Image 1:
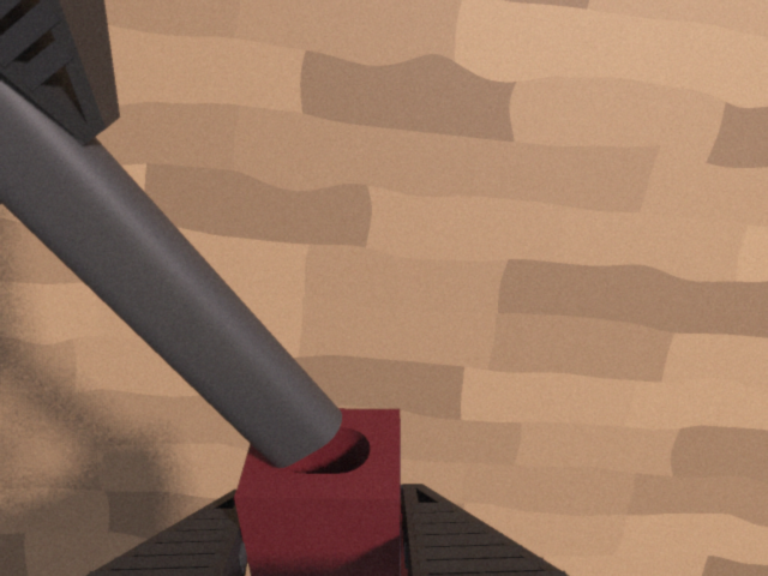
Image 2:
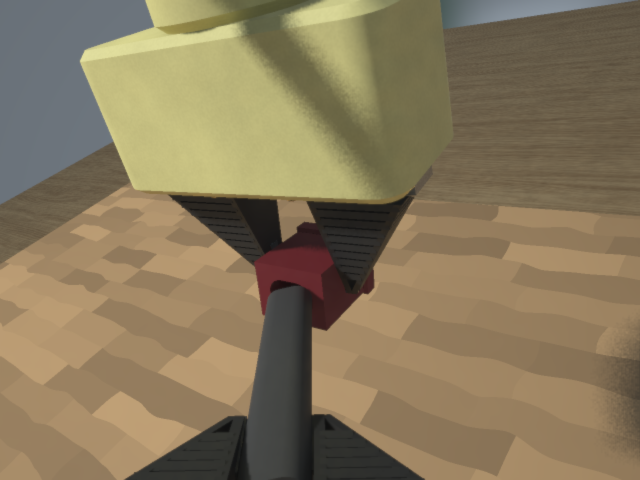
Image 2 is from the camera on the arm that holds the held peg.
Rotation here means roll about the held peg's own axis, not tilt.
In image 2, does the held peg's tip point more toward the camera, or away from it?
Away
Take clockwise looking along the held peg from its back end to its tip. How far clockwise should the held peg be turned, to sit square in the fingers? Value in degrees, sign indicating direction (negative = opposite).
12.9
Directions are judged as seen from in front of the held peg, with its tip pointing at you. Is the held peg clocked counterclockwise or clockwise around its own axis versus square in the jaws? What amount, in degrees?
12.9° clockwise
